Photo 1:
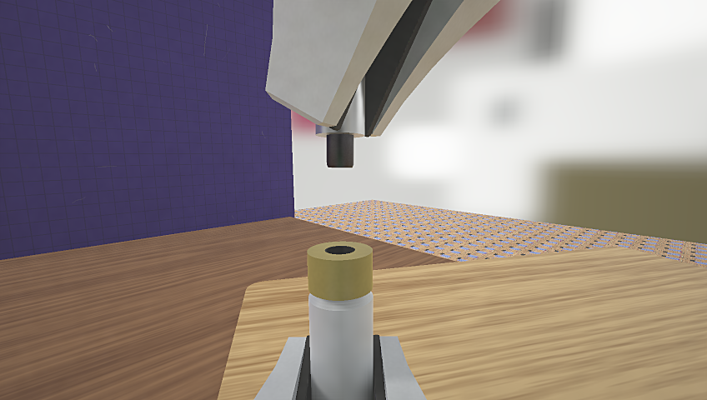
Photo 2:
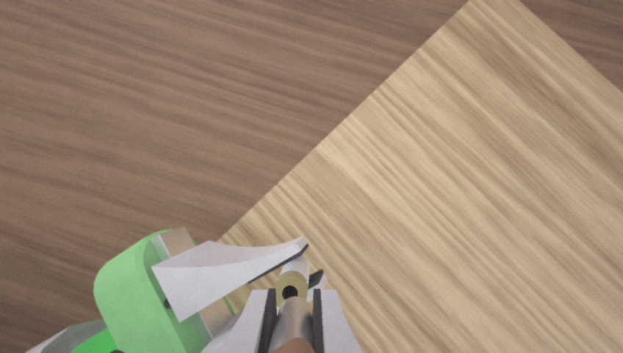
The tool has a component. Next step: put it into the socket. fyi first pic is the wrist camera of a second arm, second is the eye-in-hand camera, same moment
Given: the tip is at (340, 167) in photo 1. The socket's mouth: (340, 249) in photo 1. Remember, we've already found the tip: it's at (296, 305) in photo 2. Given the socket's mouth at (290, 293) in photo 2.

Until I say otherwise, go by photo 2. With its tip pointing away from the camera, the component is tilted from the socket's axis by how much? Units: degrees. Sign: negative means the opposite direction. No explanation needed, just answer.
0

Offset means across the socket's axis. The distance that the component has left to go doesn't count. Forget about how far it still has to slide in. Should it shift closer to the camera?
No

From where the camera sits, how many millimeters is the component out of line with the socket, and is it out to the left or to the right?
3 mm, to the right

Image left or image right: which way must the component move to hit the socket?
Image left

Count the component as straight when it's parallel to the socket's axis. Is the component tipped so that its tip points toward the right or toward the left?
Its tip points toward the left.

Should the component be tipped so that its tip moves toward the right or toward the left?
Its tip should move toward the right.
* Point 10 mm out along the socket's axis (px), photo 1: (339, 196)
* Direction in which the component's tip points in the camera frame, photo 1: [-0.01, 1.00, 0.09]
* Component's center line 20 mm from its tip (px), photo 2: (292, 341)
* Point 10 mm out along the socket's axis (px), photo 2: (286, 304)
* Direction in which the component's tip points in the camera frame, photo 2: [-0.02, 0.09, 1.00]
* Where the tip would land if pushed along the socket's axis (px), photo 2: (299, 288)
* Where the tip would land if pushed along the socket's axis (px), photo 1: (341, 244)
